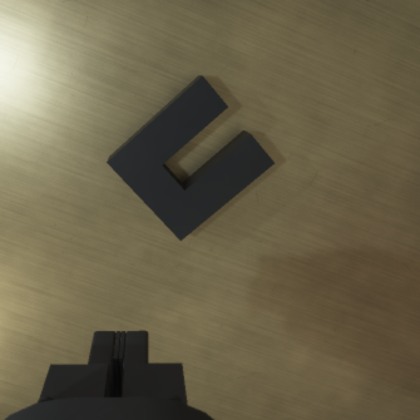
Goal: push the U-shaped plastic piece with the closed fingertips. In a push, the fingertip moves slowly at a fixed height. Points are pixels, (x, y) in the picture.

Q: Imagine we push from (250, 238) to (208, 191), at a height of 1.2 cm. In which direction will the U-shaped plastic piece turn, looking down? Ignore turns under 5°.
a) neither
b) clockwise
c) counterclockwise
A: a
